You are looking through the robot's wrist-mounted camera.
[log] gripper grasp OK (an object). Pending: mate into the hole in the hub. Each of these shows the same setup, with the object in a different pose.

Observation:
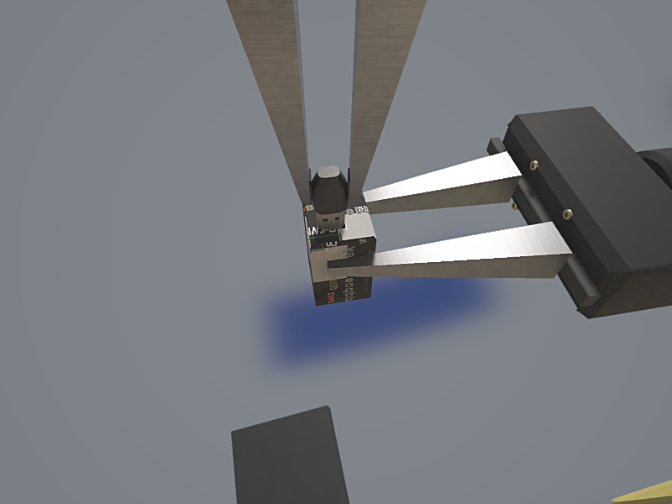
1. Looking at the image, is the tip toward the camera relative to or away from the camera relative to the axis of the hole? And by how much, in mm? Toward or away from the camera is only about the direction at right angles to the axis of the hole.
0.0 mm
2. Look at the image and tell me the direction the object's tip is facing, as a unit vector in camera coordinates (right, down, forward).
[0.02, 0.61, 0.79]

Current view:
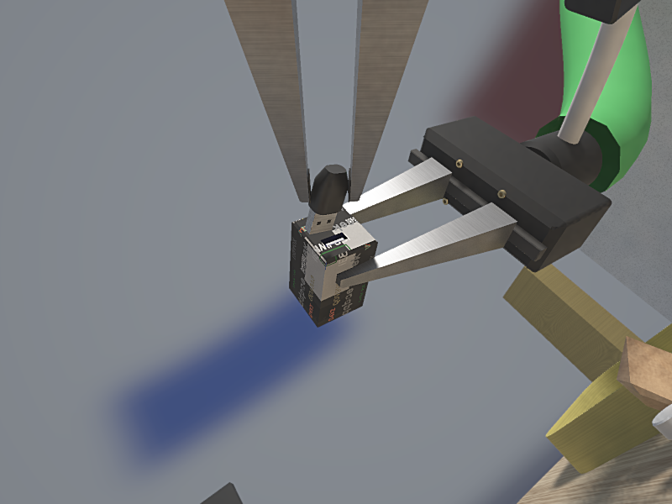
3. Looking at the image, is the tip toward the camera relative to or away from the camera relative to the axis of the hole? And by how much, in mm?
5.9 mm toward
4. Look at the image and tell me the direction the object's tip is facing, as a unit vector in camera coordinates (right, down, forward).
[-0.25, 0.74, 0.62]

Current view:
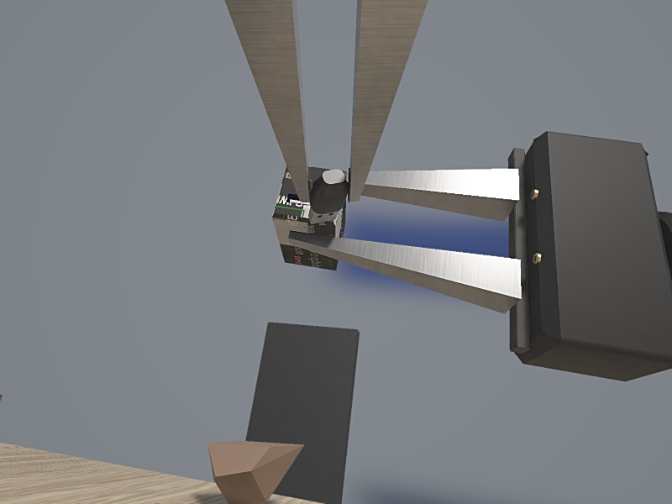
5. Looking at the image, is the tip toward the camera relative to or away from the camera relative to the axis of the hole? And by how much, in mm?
12.2 mm toward
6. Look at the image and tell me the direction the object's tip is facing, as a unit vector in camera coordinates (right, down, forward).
[-0.18, 0.44, 0.88]

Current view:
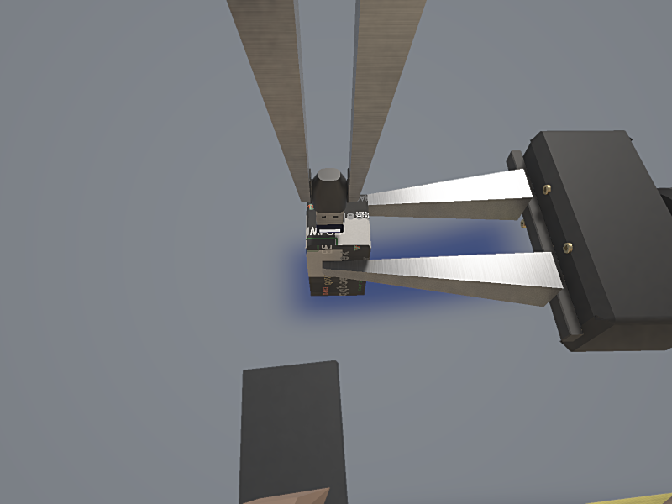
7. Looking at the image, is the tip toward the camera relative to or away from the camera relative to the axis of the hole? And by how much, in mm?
0.0 mm
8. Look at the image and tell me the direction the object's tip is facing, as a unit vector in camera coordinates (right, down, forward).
[0.00, 0.52, 0.85]

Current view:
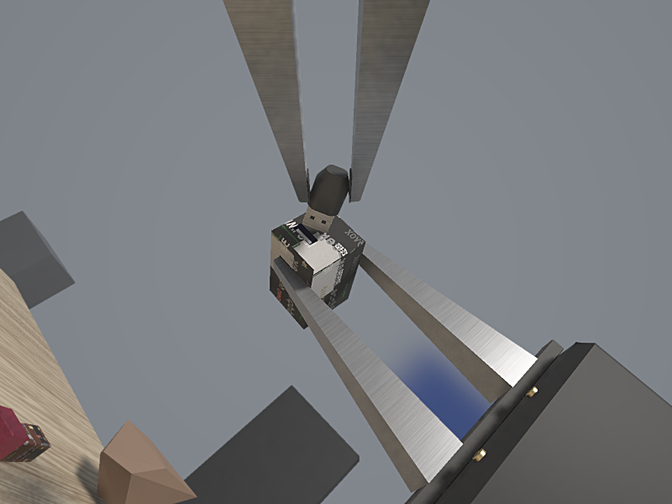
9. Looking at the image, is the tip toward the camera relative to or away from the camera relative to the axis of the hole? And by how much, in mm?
2.4 mm away
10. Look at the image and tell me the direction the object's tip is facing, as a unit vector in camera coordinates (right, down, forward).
[-0.31, 0.65, 0.69]

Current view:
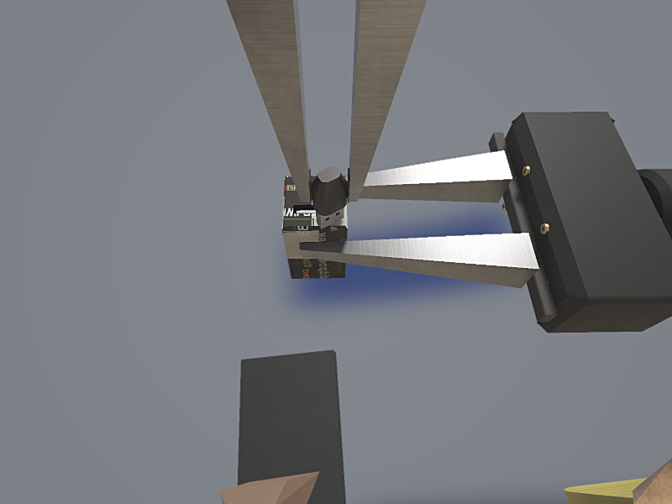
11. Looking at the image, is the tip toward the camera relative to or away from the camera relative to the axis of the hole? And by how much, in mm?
7.6 mm toward
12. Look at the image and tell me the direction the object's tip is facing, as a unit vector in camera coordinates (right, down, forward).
[0.00, 0.51, 0.86]
